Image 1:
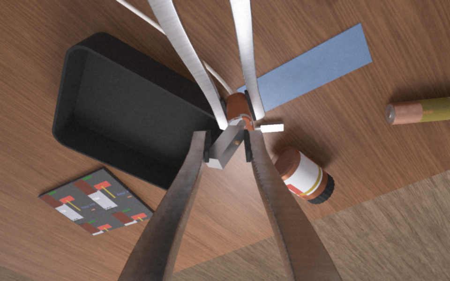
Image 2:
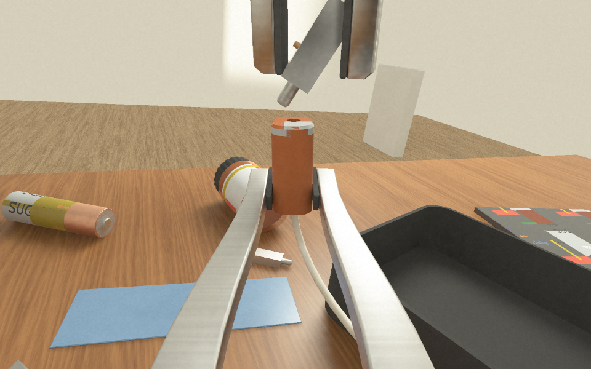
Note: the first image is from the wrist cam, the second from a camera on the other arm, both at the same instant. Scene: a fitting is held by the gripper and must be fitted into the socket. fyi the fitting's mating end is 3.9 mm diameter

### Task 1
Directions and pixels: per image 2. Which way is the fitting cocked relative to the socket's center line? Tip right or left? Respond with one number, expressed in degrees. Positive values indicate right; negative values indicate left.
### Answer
-33

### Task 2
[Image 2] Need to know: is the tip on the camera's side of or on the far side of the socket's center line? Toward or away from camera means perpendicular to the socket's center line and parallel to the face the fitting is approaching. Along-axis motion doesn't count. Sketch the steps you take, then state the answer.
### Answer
Image 2: tip at [281, 104], socket at [293, 120]
Image 1: tip at [243, 121], socket at [241, 131]
Let g be the gap along the axis, d the offset away from image 2's camera, and s the offset to the right in image 2
s ≈ -3.7 mm
In image 2 it looks 4.5 mm out along the axis: 0.98 g + 0.2 d = 4.5
In image 1 it looks -4.9 mm out along the axis: 0.57 g + 0.81 d + 0.16 s = -4.9
Solving: g = 6.6 mm, d = -10.0 mm
Answer: Camera's side

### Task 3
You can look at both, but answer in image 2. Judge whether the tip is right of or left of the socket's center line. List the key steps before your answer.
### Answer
Tip at [281, 104], socket at [293, 120]
Gap along the axis ≈ 6.8 mm
Pushed straight in, it lands at [281, 127]
Its miss has a component of 11.8 px left
Scale that way ≈ 3.19 px/mm
Offset = 11.8 / 3.19 = 3.7 mm
Answer: Left

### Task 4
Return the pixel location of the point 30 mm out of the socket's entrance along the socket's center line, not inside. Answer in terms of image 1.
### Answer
[246, 167]

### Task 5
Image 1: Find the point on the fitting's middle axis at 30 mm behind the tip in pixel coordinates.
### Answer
[213, 162]

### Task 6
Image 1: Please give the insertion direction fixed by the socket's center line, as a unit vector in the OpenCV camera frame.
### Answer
[-0.02, -0.59, 0.81]

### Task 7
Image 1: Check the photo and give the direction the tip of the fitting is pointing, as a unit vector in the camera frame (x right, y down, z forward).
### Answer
[0.50, -0.65, 0.57]

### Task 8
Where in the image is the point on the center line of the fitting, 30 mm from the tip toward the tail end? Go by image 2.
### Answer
[342, 6]

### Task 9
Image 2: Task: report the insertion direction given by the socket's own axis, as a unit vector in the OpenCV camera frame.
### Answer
[0.00, 0.92, 0.39]

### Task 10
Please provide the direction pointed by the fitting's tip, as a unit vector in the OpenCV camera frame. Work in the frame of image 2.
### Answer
[-0.55, 0.77, 0.32]

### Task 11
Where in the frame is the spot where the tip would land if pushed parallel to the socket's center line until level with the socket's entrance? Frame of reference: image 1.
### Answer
[242, 115]
